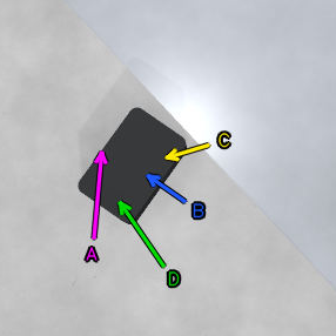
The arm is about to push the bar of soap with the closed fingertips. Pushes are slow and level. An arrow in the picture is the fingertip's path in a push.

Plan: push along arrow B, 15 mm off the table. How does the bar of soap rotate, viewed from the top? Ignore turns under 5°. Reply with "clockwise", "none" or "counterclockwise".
none
